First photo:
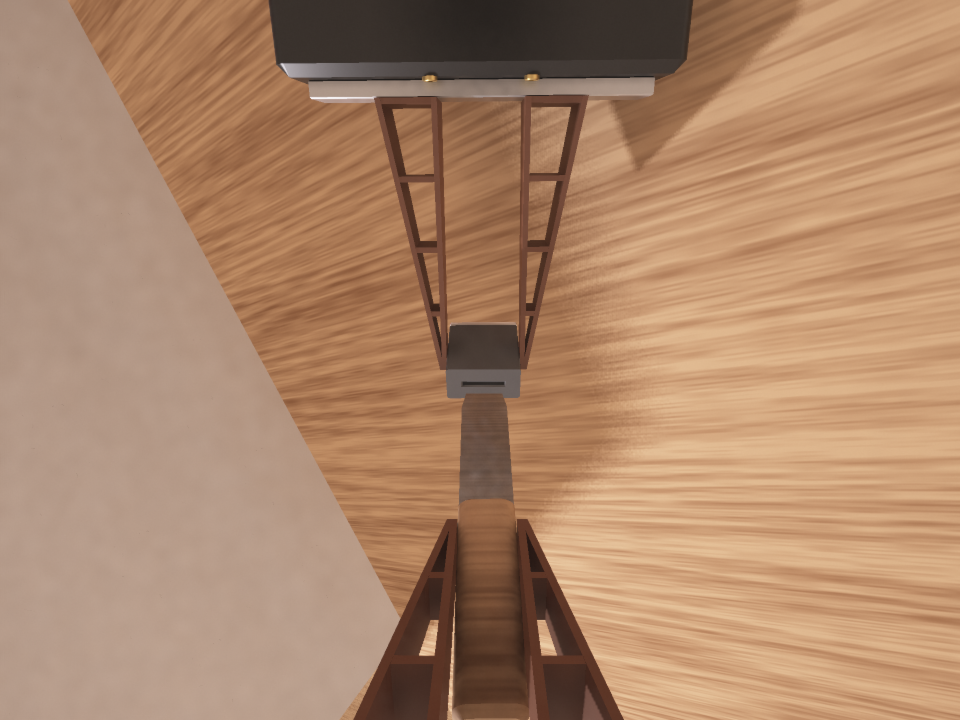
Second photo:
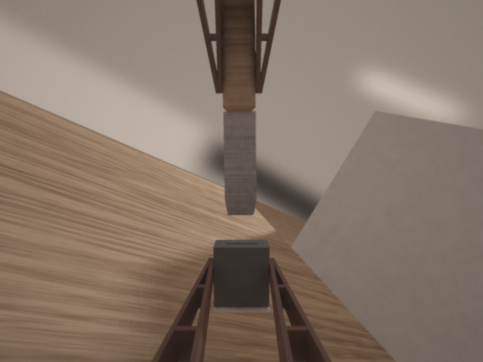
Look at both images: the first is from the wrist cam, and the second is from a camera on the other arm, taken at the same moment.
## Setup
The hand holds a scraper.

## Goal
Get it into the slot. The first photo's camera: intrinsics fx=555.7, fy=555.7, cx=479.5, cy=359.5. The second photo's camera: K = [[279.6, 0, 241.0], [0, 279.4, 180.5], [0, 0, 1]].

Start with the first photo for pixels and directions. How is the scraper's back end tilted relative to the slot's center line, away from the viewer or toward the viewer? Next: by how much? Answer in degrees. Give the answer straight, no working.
toward, 1°
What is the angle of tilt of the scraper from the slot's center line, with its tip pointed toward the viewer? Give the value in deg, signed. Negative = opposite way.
-1
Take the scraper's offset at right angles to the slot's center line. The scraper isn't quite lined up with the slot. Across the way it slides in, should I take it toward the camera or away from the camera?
away
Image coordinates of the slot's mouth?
(483, 384)
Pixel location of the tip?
(484, 394)
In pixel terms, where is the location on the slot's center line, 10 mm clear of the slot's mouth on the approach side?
(483, 399)
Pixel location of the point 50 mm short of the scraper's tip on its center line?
(486, 497)
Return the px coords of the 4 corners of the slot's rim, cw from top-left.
(462, 382), (504, 382), (504, 385), (462, 386)
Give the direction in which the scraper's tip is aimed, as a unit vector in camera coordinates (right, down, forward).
[-0.01, -0.57, 0.82]
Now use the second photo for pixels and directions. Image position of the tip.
(240, 215)
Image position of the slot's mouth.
(241, 243)
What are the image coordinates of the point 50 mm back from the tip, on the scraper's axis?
(239, 118)
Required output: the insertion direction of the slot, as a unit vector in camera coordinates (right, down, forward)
[0.00, 1.00, 0.06]
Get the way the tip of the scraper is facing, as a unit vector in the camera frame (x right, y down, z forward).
[0.01, 1.00, 0.09]
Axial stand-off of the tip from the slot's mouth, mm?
18 mm
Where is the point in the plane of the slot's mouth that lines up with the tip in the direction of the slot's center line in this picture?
(240, 248)
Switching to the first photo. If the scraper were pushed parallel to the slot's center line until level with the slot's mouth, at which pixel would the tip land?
(484, 365)
